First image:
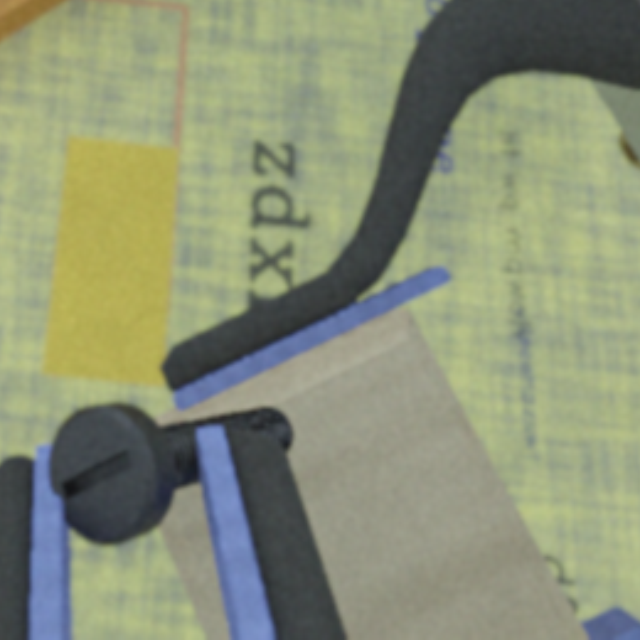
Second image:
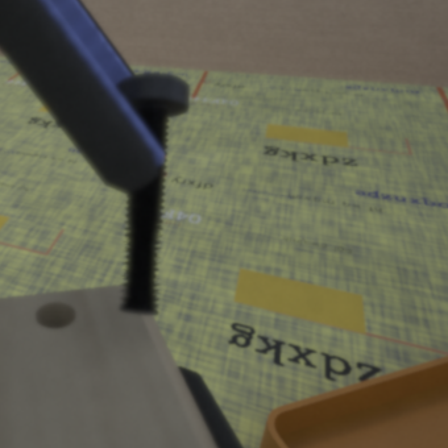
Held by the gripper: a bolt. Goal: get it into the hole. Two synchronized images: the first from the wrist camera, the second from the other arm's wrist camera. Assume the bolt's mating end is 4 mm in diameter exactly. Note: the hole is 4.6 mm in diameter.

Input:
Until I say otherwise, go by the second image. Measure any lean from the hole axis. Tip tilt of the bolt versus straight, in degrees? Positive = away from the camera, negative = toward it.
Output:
-33°

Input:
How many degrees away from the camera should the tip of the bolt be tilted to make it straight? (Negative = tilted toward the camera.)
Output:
33°

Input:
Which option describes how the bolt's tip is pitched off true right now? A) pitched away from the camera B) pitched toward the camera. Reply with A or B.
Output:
B

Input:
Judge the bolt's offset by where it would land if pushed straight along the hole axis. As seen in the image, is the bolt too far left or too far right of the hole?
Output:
Too far right

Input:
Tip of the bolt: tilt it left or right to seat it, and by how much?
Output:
Right by 6°

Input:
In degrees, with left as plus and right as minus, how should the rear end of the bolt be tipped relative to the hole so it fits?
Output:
+6°

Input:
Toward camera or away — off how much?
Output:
3 mm toward the camera.

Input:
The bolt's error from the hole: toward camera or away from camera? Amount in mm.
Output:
Toward camera, 3 mm.
